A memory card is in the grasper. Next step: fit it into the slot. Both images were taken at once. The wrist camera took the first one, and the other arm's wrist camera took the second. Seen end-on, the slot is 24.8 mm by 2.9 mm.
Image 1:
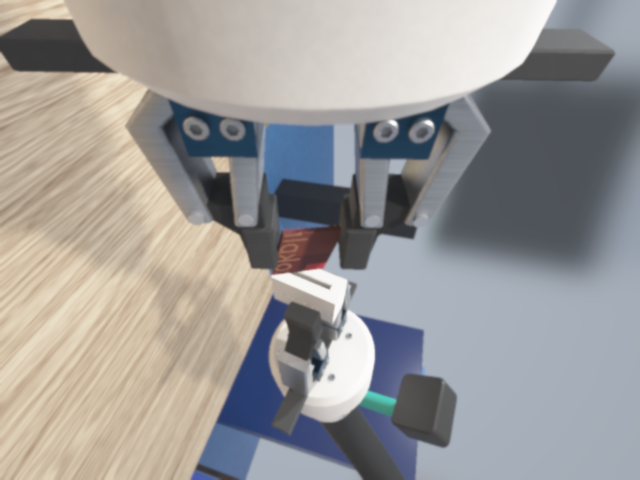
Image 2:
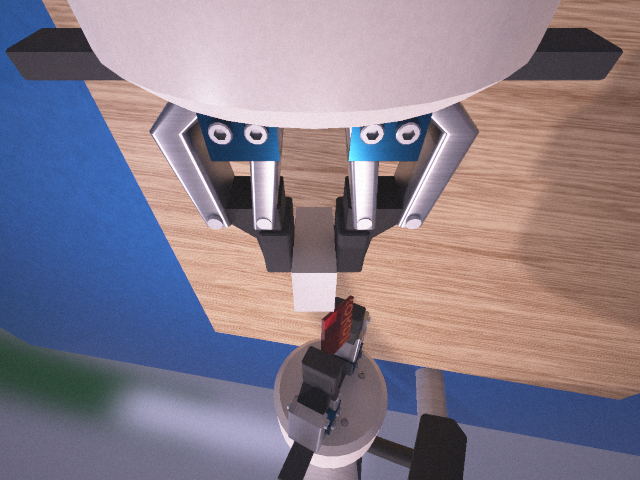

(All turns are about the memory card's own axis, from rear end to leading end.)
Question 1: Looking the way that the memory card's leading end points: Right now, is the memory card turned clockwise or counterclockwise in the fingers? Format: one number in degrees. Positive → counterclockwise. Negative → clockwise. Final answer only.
15.1
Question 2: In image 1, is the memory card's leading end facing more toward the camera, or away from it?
away
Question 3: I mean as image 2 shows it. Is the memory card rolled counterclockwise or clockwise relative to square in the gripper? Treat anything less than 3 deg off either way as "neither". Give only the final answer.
clockwise
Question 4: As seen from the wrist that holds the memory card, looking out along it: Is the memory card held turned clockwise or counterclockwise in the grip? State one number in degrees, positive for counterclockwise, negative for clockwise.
15.1
